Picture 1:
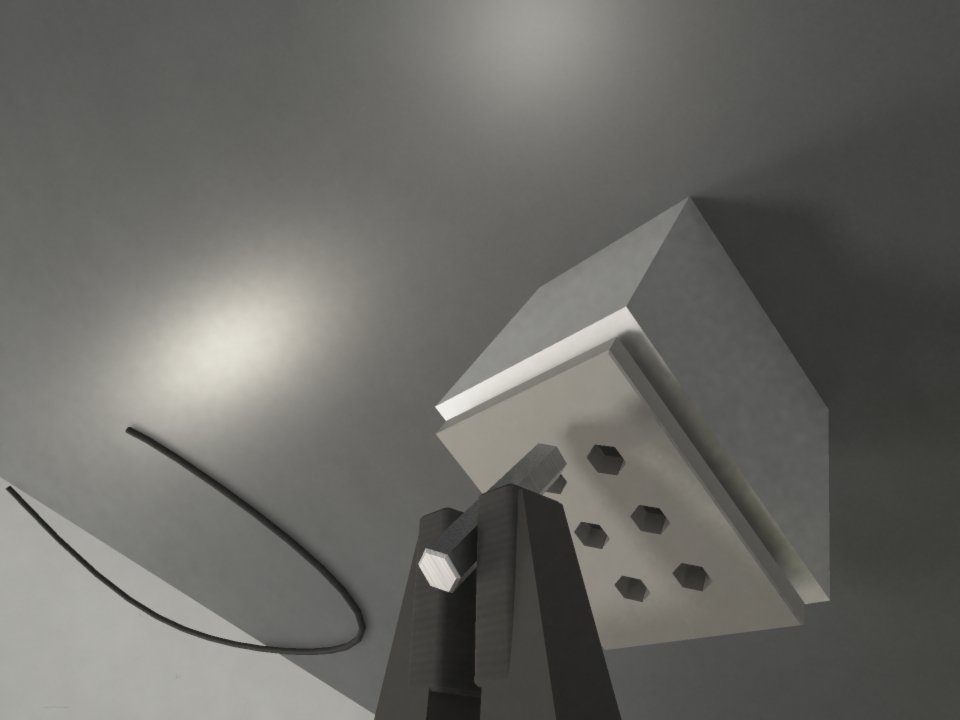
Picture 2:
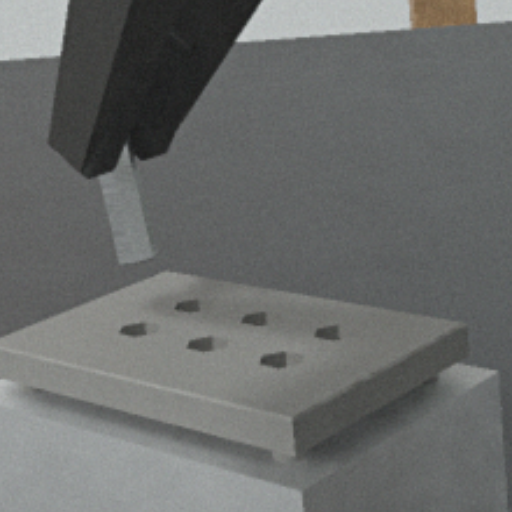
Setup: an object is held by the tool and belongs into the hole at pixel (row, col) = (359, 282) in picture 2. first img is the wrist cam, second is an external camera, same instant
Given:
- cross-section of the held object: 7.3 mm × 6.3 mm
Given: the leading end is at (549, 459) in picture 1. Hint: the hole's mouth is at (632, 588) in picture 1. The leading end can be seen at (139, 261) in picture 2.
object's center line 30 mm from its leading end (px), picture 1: (460, 549)
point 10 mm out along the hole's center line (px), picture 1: (620, 626)
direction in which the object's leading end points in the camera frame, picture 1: [0.53, -0.31, 0.79]
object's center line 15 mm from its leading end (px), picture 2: (119, 178)
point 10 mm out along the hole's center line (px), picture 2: (276, 297)
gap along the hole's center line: 8.2 mm
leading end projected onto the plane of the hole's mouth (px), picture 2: (143, 305)
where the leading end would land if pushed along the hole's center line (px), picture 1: (563, 433)
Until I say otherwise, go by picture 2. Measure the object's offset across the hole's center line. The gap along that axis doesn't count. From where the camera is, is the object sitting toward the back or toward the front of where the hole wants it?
back
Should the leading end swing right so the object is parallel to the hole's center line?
no
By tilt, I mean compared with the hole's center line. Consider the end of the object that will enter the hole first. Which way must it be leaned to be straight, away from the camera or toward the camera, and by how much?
Away from the camera, 8°
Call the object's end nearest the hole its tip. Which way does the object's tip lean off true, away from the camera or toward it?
Toward
